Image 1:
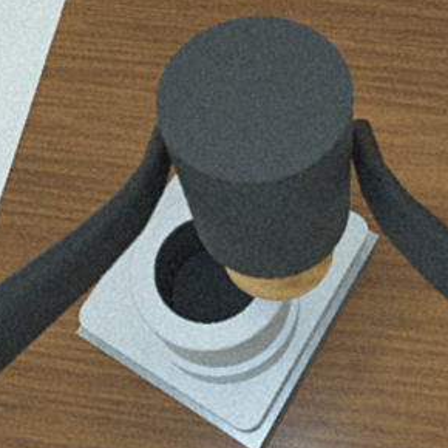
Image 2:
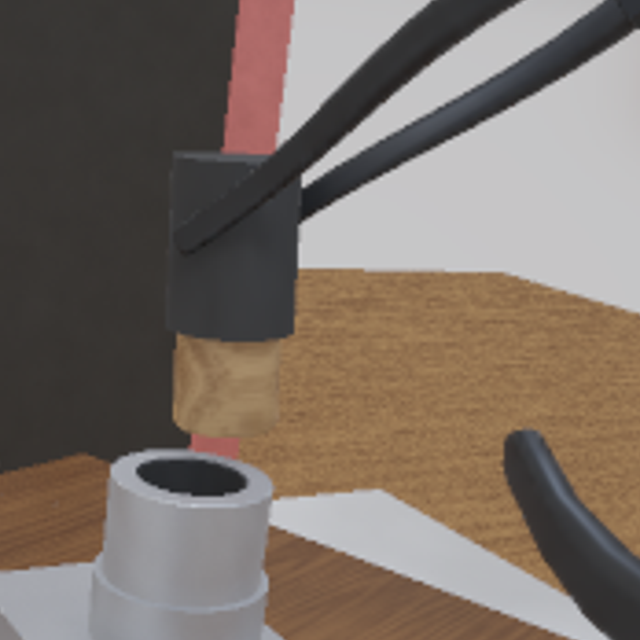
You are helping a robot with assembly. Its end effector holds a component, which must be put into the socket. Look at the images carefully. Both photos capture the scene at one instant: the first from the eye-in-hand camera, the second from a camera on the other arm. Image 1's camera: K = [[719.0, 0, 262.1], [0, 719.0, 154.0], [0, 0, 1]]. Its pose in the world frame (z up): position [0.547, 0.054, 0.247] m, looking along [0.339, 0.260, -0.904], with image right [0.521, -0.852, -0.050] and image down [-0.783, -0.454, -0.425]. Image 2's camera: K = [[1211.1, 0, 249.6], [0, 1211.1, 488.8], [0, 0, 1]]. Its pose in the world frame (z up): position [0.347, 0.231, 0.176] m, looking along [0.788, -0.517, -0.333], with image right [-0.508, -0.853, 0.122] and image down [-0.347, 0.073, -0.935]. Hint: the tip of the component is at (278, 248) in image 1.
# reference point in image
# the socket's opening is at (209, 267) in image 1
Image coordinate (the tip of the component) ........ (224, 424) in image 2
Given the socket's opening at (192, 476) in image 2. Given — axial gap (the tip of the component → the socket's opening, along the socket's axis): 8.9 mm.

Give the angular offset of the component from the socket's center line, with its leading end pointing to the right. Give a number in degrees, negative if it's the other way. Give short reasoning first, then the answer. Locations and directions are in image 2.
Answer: Leading end at (224, 424)
50 mm back along its center line: (235, 214)
If it were straight, that would be at (250, 215)
The difference has a component of 14.9 px to the left
At about 4.37 px/mm, that's 14.9 / 4.37 = 3.4 mm
Its upper end leans asin(3.4 / 50) = 4° that way, so its leading end points to the right
So: 4
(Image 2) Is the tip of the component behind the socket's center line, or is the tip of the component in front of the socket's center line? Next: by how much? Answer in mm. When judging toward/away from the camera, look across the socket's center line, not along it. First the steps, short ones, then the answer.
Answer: Image 2: leading end at (224, 424), socket at (192, 476)
Image 1: leading end at (278, 248), socket at (209, 267)
Let g be the gap along the axis, d the offset away from image 2's camera, and s the offset to the right in image 2
s ≈ 6.2 mm
In image 2 it looks 13.5 mm out along the axis: 0.94 g + 0.33 d = 13.5
In image 1 it looks 15.8 mm across the axis (right is positive): 1.0 d + 0.07 s = 15.8
Solving: g = 9.0 mm, d = 15.4 mm
So: behind, 15.4 mm
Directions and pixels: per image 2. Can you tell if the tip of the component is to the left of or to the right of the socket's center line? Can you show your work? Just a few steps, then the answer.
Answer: Leading end at (224, 424), socket at (192, 476)
Gap along the axis ≈ 8.9 mm
Pushed straight in, it lands at (220, 458)
Its miss has a component of 26.0 px to the right
Scale that way ≈ 4.19 px/mm
Offset = 26.0 / 4.19 = 6.2 mm
So: right
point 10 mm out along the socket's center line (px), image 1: (203, 255)
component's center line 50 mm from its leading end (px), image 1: (260, 136)
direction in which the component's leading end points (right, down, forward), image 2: [-0.05, 0.94, 0.33]
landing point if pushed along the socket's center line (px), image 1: (279, 260)
